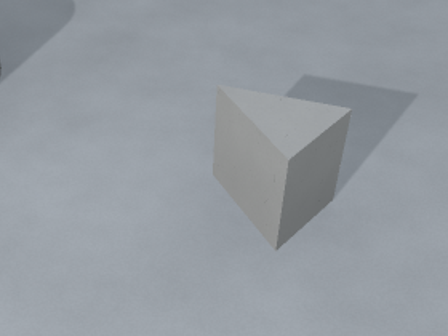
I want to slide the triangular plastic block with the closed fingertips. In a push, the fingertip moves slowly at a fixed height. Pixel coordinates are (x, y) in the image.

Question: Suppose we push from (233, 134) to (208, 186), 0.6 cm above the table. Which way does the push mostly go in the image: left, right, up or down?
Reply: down

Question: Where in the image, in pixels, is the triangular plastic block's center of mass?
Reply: (278, 164)

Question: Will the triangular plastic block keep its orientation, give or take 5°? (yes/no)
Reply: no
